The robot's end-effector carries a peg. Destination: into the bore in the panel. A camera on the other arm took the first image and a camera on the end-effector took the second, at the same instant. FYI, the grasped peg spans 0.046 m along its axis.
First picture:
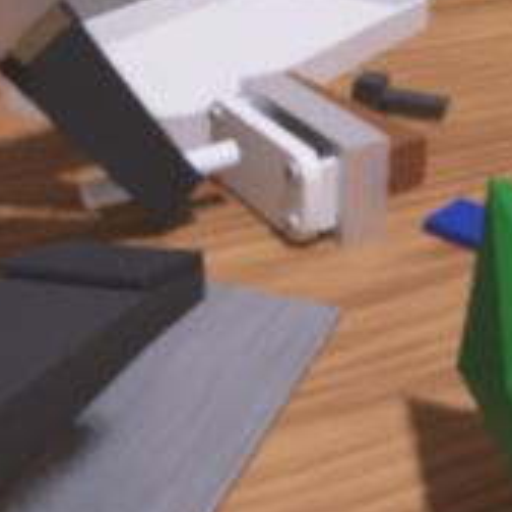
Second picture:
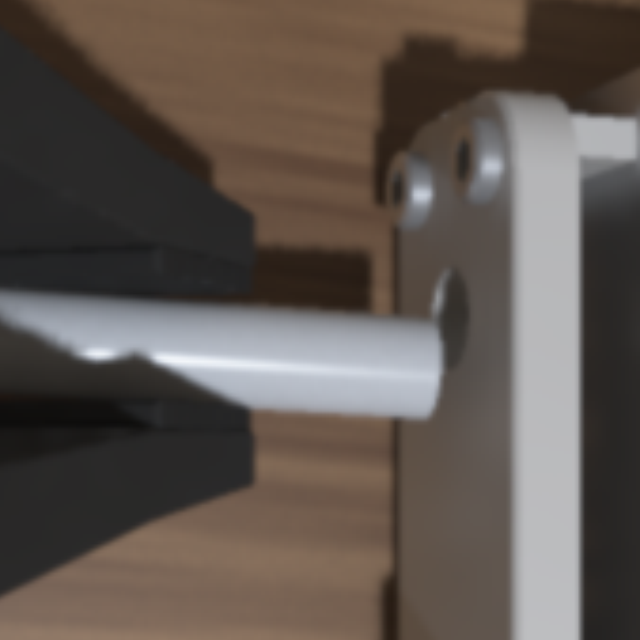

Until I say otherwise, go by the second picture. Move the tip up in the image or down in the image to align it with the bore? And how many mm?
4 mm up

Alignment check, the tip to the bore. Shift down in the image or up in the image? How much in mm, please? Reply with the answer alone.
4 mm up

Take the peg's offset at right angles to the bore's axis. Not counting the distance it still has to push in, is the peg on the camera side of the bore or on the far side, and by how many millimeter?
On the camera side, 2 mm.

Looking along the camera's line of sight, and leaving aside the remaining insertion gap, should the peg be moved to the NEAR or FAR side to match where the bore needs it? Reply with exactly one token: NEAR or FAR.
FAR

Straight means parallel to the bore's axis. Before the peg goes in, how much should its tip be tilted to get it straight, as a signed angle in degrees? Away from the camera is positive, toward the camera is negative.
+5°

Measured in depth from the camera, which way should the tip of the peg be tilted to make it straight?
Away from the camera

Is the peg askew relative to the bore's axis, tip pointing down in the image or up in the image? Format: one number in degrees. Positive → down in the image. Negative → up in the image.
3
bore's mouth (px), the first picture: (235, 153)
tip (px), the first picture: (233, 154)
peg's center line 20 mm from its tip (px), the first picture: (170, 172)
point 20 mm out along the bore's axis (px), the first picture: (174, 167)
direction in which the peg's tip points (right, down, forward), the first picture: [0.86, -0.22, 0.46]
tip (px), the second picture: (427, 368)
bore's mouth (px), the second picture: (450, 318)
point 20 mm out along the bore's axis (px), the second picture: (199, 311)
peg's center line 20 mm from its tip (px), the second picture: (167, 351)
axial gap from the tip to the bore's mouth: 3 mm
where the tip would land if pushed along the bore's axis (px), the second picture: (458, 368)
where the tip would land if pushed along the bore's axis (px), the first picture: (241, 152)
